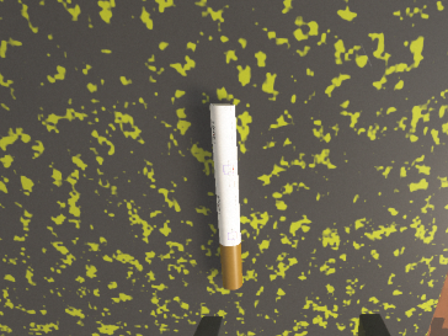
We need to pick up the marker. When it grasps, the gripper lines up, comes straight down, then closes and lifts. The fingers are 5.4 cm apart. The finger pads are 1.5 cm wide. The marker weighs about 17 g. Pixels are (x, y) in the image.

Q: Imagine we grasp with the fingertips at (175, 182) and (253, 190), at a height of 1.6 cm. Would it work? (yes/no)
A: no
